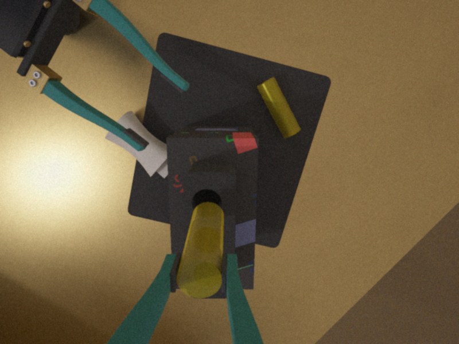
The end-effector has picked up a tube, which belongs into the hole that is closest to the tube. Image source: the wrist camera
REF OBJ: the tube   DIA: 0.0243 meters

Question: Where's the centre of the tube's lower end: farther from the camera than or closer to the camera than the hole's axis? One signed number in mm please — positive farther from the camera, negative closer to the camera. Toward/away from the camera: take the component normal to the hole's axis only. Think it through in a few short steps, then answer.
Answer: Leading end at (208,215), hole at (206,203)
Gap along the axis ≈ 16.8 mm
Pushed straight in, it lands at (209,208)
Its miss has a component of 4.0 px farther from the camera
Scale that way ≈ 1.13 px/mm
Offset = 4.0 / 1.13 = 3.5 mm
=> +3.5
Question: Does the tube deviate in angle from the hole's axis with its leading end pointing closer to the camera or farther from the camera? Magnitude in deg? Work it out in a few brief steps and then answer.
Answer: Leading end at (208,215)
50 mm back along its center line: (203,253)
If it were straight, that would be at (202,247)
The difference has a component of 5.3 px farther from the camera
At about 1.47 px/mm, that's 5.3 / 1.47 = 3.6 mm
Its rear end leans asin(3.6 / 50) = 4° that way, so its leading end points closer to the camera
=> 4 degrees closer
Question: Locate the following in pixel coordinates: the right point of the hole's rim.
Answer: (221,206)
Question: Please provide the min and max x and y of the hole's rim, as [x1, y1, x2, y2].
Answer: [191, 189, 221, 217]
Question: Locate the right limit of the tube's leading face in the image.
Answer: (222,218)
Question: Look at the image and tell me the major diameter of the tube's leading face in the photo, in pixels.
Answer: 28
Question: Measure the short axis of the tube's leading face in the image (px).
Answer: 25
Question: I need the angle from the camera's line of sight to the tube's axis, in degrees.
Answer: 27
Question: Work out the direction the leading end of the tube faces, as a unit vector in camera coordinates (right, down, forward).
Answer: [0.00, -0.31, 0.95]
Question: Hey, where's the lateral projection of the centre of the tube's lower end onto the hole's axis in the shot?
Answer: (205,210)
